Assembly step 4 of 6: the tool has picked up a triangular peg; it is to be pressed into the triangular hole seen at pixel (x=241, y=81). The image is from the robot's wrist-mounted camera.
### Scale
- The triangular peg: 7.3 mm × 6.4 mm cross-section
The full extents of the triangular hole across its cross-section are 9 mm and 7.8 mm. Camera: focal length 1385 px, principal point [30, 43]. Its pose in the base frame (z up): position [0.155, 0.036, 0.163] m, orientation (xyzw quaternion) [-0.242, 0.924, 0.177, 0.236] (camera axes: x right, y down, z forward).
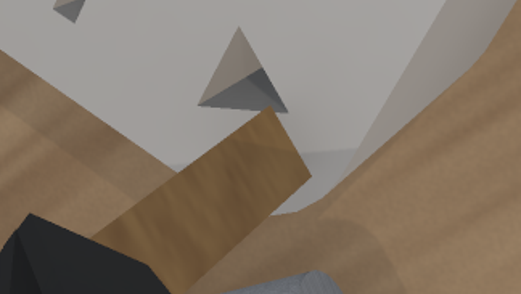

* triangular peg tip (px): [273, 149]
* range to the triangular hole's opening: 12.7 cm
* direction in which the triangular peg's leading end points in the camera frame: [0.52, -0.24, 0.82]

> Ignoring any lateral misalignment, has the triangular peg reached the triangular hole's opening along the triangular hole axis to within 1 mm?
yes
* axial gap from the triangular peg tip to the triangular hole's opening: 0.4 mm
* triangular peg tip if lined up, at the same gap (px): [239, 83]
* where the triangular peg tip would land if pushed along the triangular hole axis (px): [275, 147]

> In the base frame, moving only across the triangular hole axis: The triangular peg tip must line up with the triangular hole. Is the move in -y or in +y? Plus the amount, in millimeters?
-y, 3.6 mm

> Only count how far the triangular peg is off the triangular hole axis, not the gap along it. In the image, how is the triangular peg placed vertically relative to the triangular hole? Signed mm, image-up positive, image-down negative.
-5.7 mm

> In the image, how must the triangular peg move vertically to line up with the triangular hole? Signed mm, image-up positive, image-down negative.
+5.7 mm

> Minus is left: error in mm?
3.5 mm

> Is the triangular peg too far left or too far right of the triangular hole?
right

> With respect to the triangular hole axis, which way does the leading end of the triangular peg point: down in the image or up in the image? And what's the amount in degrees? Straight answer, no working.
up, 1.7°

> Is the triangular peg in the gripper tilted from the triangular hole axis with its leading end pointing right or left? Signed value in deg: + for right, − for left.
-0.2

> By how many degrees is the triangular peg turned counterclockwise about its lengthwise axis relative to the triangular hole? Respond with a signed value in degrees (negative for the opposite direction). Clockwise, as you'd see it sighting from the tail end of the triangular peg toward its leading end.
-0.2

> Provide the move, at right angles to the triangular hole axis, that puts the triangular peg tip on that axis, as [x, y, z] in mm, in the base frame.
[5.6, -3.6, 0.0]

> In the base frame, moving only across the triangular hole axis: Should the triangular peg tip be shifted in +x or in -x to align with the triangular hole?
+x

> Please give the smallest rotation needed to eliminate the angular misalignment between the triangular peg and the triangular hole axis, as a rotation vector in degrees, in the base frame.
[1, 1, 0]
